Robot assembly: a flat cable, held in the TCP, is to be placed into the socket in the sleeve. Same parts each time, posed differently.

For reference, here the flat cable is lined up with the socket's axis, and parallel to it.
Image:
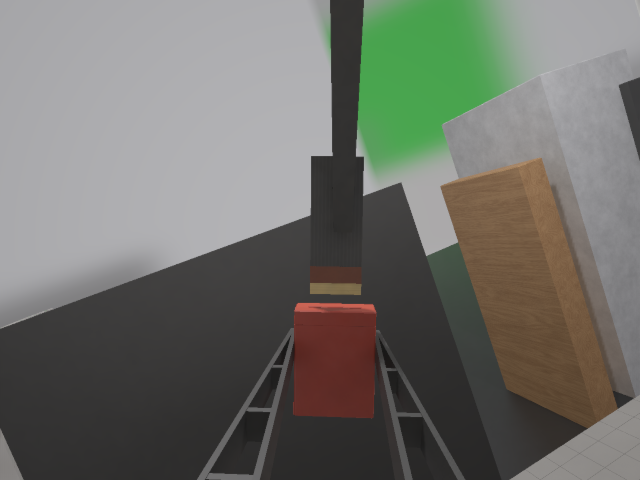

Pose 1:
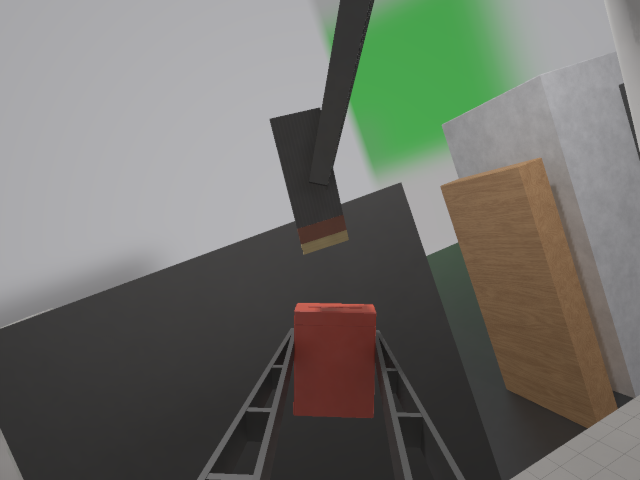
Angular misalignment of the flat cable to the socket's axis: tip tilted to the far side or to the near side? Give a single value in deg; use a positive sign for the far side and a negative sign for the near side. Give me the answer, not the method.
+11.7

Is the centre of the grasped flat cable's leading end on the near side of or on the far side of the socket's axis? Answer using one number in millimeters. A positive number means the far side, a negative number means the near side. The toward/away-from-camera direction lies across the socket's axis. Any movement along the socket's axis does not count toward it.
+6.7

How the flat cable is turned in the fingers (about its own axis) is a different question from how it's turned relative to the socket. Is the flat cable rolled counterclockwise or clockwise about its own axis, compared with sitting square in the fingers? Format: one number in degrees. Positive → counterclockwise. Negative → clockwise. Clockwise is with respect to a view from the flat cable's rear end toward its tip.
+16.7

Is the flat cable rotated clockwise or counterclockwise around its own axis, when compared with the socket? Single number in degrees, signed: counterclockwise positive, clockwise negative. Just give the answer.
+21.3

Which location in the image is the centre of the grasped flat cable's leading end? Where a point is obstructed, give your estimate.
[326, 246]

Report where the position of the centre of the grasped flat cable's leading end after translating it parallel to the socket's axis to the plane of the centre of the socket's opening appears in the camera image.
[325, 302]

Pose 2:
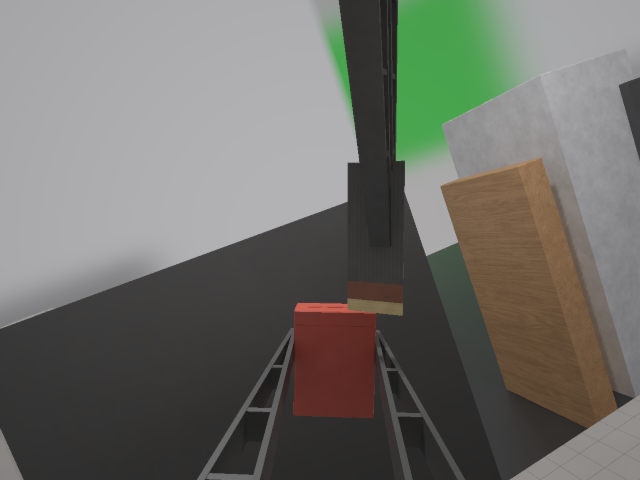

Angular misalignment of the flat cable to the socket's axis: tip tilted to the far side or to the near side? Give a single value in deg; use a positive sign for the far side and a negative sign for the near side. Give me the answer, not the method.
+1.6

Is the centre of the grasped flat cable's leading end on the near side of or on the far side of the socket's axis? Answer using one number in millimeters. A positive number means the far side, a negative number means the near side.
-11.1

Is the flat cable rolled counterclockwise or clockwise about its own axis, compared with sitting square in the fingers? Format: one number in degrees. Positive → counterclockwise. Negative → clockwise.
-0.1

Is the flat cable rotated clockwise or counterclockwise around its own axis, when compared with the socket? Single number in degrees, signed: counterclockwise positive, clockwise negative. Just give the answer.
-18.9

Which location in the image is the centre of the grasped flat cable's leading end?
[374, 312]

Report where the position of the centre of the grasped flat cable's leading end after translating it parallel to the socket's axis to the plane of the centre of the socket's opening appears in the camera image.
[374, 317]

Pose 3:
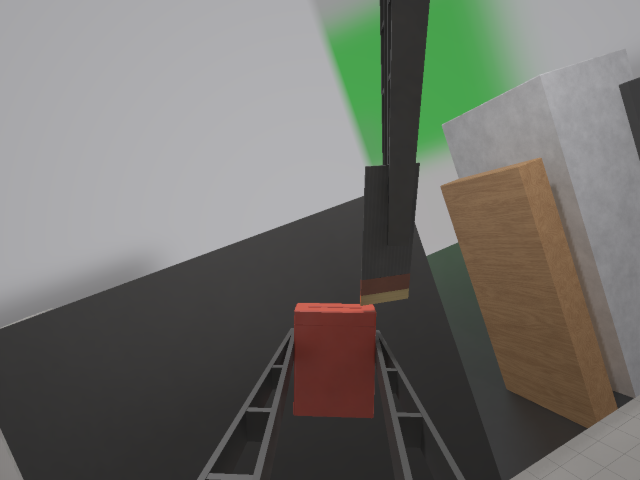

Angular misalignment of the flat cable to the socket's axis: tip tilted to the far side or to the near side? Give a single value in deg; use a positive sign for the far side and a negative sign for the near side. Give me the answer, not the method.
+16.9

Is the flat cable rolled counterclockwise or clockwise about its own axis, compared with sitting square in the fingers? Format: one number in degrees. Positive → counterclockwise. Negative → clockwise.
+18.6

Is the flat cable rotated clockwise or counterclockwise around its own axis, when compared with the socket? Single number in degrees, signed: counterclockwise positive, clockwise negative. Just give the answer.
+18.6

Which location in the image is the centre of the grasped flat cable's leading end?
[384, 301]

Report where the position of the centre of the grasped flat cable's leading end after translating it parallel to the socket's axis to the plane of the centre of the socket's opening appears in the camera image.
[384, 309]

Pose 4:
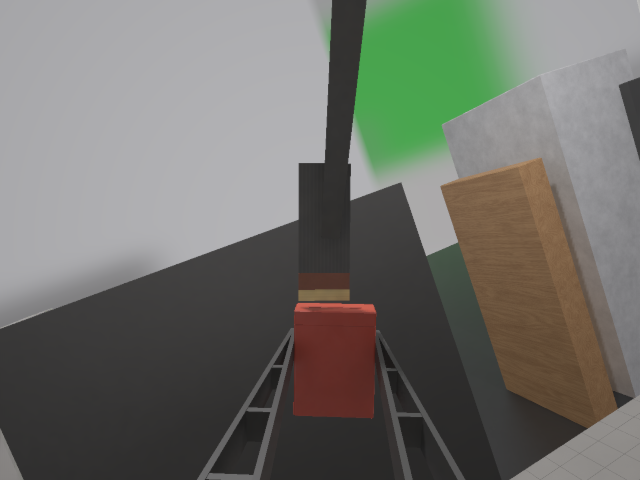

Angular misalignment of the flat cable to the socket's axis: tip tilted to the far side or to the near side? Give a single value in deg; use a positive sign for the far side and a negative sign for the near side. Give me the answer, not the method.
-0.1

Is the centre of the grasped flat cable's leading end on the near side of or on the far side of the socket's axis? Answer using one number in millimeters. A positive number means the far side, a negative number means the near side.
+0.1

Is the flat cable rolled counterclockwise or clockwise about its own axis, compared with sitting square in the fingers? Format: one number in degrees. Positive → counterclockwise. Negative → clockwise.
+5.9

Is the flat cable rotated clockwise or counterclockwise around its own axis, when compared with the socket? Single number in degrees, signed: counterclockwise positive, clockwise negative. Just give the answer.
+5.9

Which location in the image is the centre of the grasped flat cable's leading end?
[324, 300]

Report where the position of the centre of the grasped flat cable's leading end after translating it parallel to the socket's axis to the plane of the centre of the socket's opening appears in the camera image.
[323, 306]

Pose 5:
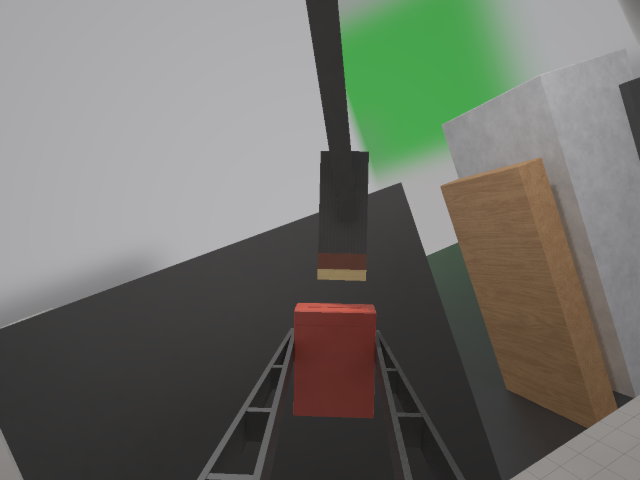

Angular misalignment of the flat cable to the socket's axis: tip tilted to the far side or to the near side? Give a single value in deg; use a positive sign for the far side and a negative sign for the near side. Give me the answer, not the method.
-6.0

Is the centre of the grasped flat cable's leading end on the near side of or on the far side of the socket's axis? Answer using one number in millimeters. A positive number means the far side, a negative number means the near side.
+7.8

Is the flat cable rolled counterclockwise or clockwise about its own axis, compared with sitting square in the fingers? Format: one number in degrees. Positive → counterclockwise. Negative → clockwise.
-2.3

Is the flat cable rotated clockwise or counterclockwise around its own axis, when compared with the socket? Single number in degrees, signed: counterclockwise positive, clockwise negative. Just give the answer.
-2.2

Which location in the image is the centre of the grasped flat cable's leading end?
[341, 280]

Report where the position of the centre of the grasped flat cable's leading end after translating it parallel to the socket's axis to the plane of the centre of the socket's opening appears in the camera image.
[341, 301]

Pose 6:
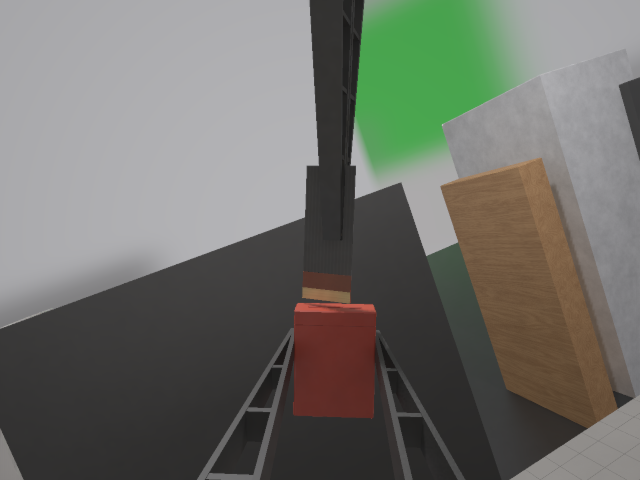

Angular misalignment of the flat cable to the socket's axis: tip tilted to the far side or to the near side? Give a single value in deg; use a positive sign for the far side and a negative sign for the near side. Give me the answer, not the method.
-0.1

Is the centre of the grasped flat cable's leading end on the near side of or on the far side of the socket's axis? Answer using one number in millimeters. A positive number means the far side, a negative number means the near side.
+2.4

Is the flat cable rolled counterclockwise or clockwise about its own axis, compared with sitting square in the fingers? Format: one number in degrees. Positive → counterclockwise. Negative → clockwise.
0.0

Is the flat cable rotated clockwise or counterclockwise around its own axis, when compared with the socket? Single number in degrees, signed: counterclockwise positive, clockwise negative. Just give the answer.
-17.3

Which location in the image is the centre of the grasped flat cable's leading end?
[325, 300]

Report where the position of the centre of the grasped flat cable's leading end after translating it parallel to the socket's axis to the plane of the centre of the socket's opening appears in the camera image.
[325, 305]

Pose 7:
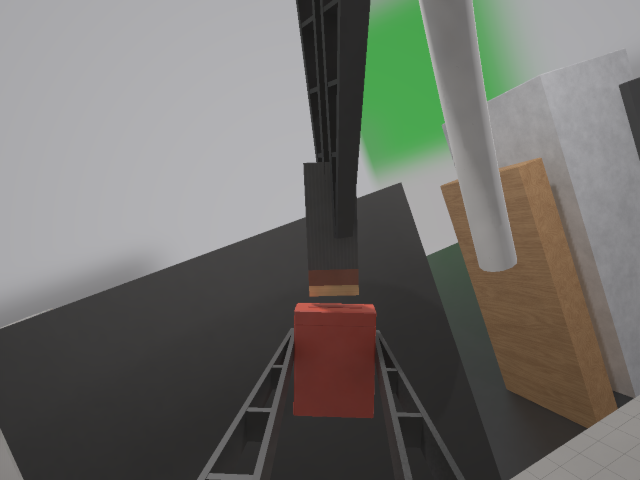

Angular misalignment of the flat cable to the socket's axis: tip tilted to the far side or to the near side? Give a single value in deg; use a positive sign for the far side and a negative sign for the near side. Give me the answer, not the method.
+6.1

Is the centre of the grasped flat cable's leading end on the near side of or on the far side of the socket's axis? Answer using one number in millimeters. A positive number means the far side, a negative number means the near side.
+4.8

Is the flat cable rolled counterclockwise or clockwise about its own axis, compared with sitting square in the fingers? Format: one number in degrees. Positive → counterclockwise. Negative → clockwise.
-30.0

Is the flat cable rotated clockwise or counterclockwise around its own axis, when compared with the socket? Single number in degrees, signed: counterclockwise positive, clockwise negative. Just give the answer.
+0.4

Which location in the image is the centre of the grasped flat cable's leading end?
[334, 295]

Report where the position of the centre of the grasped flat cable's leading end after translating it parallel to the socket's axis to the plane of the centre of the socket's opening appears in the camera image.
[334, 303]
